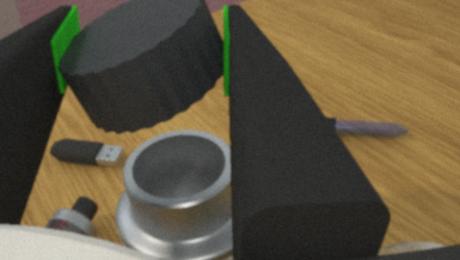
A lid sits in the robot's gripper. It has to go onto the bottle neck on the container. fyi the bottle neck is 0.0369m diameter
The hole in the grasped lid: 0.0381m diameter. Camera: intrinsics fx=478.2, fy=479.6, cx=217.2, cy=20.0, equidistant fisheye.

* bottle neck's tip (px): (178, 164)
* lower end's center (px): (157, 81)
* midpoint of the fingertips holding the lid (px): (150, 30)
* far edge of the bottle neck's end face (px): (171, 131)
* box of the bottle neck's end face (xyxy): [124, 130, 233, 204]
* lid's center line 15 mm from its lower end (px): (133, 37)
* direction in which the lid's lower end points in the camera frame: [0.38, 0.84, 0.39]
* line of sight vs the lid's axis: 64°
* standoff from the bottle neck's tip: 32 mm
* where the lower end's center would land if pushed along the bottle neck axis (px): (174, 164)
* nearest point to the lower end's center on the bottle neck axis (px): (161, 81)
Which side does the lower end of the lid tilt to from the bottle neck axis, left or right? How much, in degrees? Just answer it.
right, 16°
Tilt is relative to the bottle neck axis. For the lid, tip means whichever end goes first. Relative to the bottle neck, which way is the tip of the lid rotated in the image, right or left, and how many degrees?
Right, 16 degrees
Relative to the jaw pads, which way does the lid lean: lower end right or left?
right
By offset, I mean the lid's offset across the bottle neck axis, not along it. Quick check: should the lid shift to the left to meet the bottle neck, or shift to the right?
It should shift to the right.
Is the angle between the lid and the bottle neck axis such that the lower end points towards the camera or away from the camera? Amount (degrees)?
towards, 4°
